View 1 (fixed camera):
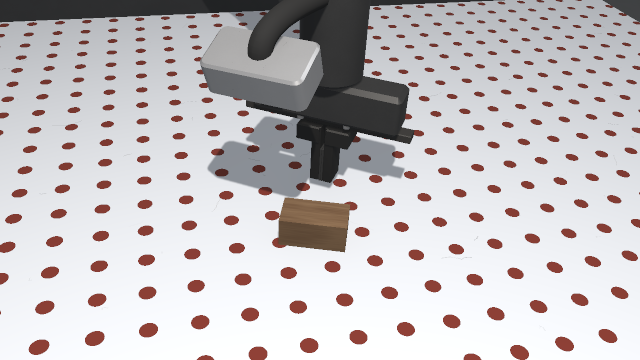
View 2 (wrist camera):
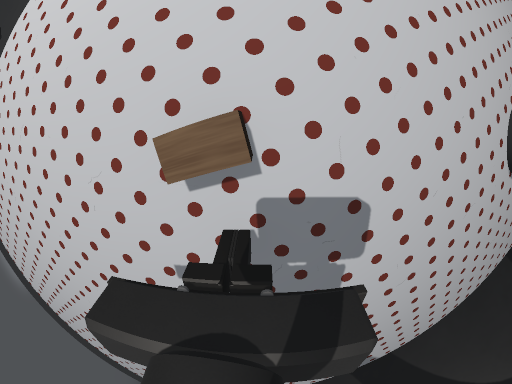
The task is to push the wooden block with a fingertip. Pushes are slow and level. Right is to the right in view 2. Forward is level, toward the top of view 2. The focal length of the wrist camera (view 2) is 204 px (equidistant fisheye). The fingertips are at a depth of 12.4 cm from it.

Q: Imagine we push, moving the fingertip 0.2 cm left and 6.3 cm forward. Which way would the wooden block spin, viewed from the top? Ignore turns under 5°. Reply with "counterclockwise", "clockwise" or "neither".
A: counterclockwise

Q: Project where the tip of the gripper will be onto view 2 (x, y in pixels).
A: (229, 137)

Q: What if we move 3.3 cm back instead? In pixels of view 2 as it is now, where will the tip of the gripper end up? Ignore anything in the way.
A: (239, 279)
